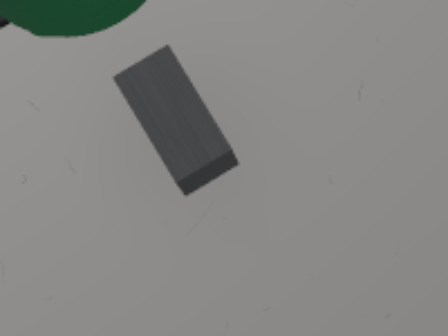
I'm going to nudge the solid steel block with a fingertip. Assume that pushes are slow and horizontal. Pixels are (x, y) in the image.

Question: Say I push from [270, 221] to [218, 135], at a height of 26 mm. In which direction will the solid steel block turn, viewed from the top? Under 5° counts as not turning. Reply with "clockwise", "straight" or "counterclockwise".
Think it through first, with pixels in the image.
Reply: In the image, it goes mostly up.
The center of mass is at [176, 121]. Projected to the push's height, it's at [173, 116].
The push's line passes right of the center of mass.
Pushing up, right of the center of mass, turns it counterclockwise.
Answer: counterclockwise
